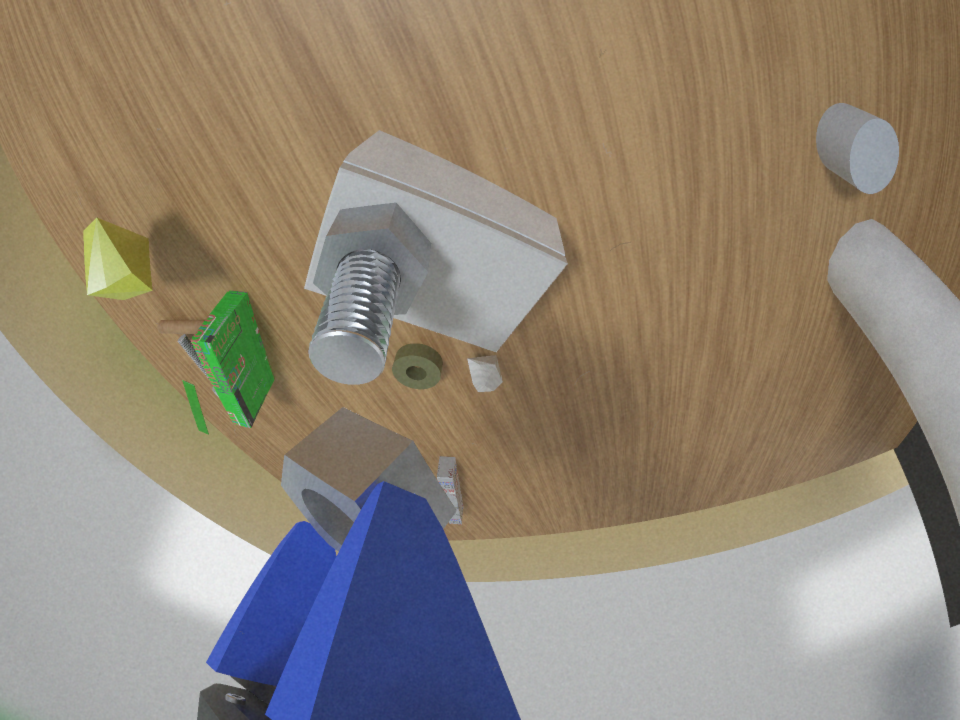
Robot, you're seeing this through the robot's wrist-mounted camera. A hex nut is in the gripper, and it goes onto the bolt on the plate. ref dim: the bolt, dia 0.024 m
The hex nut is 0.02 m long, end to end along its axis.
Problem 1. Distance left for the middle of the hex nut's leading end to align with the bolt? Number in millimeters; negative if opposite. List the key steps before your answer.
Leading end at (386, 474), bolt at (345, 361)
Gap along the axis ≈ 29.1 mm
Pushed straight on, it lands at (395, 389)
Its miss has a component of 53.4 px right
Scale that way ≈ 3.3 px/mm
Offset = 53.4 / 3.3 = 16.2 mm
Answer: +16.2
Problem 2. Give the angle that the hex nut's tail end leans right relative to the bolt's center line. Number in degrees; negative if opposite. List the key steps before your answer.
Leading end at (386, 474)
20 mm back along its center line: (338, 525)
If it were straight, that would be at (381, 545)
The difference has a component of 45.2 px left
At about 4.04 px/mm, that's 45.2 / 4.04 = 11.2 mm
Its tail end leans asin(11.2 / 20) = 34° that way, so its leading end points right
Answer: -34
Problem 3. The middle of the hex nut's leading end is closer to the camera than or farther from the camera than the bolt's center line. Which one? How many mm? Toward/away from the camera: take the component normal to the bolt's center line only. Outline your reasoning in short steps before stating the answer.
Leading end at (386, 474), bolt at (345, 361)
Gap along the axis ≈ 29.1 mm
Pushed straight on, it lands at (395, 389)
Its miss has a component of 18.4 px farther from the camera
Scale that way ≈ 2.06 px/mm
Offset = 18.4 / 2.06 = 8.9 mm
Answer: 8.9 mm farther
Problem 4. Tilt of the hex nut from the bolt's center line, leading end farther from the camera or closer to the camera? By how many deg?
5° farther
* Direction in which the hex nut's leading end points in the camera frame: [0.47, -0.47, 0.74]
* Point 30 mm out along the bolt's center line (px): (326, 453)
